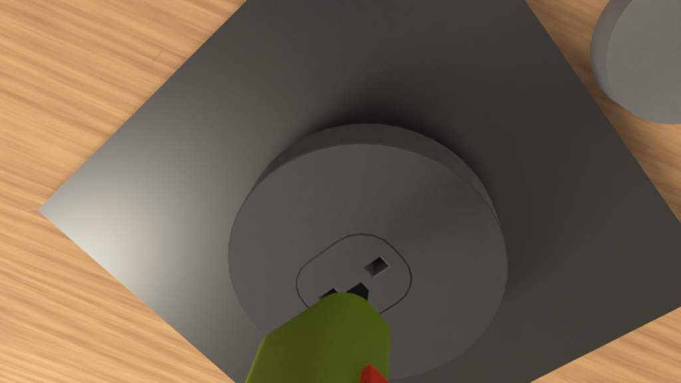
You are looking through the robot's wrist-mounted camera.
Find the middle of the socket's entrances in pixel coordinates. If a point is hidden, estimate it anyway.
(353, 282)

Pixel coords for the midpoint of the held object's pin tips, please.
(332, 306)

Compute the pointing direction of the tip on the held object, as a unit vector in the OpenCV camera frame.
[0.13, -0.41, 0.90]

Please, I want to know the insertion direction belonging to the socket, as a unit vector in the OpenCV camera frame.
[0.10, -0.42, 0.90]

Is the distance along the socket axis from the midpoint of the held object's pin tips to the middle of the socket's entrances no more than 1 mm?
No

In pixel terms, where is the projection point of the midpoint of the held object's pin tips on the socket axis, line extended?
(348, 317)

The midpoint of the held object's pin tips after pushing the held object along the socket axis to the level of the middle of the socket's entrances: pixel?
(338, 272)

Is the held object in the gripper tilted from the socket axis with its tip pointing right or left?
Right

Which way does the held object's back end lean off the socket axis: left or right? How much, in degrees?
Left, 2.2°

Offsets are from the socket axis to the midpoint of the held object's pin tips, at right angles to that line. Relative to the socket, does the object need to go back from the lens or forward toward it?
Back from the lens, 3 mm.

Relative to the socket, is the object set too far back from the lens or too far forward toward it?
Too far forward toward the lens, 3 mm.
